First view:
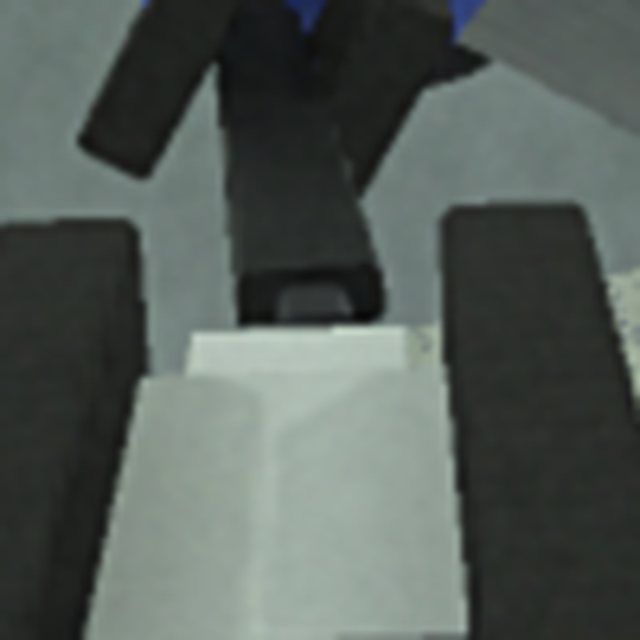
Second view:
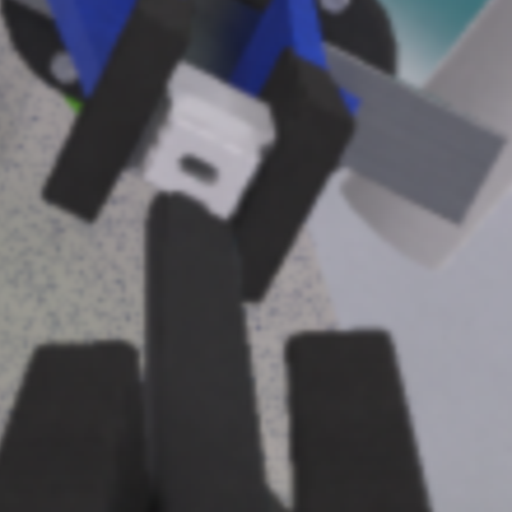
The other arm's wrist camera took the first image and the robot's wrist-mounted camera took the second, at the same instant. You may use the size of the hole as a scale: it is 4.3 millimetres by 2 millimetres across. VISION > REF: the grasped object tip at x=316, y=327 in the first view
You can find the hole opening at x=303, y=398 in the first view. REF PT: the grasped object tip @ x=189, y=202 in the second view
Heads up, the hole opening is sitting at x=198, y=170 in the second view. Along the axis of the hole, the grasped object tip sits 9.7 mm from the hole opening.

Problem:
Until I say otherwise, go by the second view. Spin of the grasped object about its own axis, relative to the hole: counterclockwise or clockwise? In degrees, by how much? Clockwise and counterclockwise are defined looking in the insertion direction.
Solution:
0°
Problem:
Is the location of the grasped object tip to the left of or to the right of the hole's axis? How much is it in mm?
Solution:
left, 1 mm
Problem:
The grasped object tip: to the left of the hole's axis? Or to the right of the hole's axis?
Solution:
left
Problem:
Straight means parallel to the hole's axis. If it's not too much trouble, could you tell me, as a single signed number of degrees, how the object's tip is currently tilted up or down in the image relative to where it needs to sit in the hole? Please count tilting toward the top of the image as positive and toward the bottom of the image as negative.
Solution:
+8°
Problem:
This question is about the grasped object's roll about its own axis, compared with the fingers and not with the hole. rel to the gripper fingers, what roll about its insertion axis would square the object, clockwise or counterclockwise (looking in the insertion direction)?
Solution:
counterclockwise
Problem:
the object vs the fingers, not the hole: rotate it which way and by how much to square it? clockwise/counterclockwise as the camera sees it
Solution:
counterclockwise, 31°
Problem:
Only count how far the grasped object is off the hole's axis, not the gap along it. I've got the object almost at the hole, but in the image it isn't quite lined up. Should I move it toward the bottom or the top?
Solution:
top
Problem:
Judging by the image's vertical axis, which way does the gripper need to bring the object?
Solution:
Up
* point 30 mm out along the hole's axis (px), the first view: x=315, y=159
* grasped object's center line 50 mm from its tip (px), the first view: x=270, y=101
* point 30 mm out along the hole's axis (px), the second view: x=197, y=254
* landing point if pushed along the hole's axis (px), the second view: x=189, y=178
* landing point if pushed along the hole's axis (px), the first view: x=312, y=420
